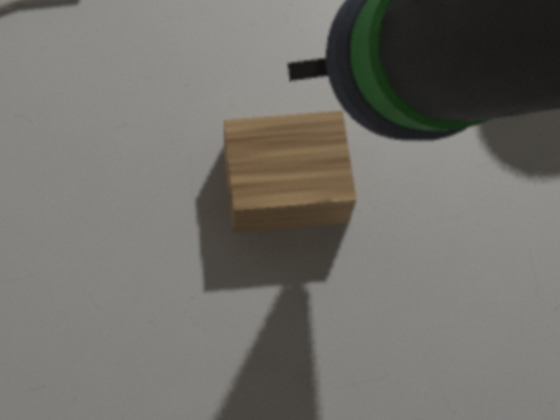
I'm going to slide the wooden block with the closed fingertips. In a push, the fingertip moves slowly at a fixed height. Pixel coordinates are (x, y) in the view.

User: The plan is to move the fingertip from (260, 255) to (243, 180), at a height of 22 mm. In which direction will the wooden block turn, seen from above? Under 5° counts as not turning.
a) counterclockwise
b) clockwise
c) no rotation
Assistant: b
